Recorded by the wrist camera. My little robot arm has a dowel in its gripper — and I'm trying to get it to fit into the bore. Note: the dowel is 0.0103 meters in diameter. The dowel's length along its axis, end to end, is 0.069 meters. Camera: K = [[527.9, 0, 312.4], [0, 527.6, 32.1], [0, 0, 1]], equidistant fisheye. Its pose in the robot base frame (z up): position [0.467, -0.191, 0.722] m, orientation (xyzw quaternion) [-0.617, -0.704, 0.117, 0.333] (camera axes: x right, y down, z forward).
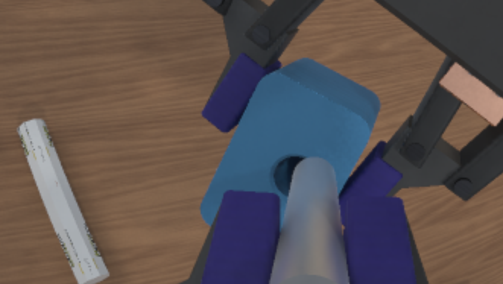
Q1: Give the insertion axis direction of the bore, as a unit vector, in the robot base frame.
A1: [-0.65, 0.41, -0.64]

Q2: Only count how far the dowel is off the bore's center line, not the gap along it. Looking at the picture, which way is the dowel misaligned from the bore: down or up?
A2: Up

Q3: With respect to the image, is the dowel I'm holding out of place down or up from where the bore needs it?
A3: up

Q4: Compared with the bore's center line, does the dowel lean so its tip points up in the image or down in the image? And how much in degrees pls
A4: 6 deg down

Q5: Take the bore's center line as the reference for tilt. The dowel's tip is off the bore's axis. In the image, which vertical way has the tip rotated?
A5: Down

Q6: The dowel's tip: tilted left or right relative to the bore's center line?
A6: Left

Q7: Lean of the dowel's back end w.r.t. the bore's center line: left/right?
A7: Right

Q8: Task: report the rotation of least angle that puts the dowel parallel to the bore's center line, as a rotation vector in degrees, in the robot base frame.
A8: [9, 7, -4]

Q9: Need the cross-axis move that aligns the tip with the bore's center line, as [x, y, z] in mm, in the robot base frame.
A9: [0.4, -4.1, -3.1]
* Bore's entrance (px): (295, 179)
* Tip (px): (314, 177)
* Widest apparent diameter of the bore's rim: 47 px
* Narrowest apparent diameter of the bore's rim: 42 px
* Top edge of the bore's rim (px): (295, 157)
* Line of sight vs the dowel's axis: 14 deg
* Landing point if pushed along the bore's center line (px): (315, 176)
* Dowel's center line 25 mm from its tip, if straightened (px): (289, 217)
